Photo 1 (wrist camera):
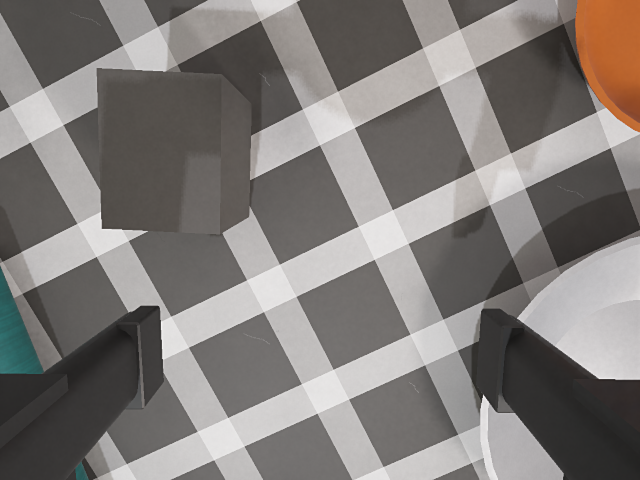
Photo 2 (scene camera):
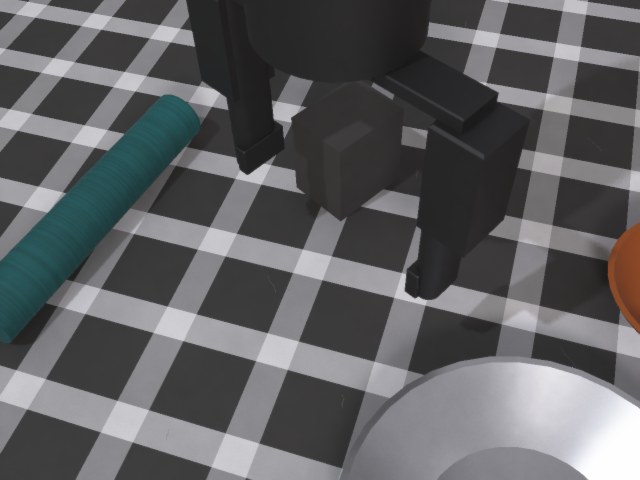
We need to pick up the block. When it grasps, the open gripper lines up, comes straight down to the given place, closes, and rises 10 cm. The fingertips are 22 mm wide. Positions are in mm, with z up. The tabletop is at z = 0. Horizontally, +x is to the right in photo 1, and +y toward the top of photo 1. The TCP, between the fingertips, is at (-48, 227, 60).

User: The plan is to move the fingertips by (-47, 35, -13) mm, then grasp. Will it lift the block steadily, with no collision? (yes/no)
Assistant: yes

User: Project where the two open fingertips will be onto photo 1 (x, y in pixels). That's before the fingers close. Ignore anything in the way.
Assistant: (26, 225) and (323, 227)

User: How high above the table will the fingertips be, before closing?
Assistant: 47 mm

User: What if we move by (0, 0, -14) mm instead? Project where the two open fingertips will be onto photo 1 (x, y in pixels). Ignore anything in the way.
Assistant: (177, 328) and (463, 331)

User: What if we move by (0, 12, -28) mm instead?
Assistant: (189, 284) and (451, 286)
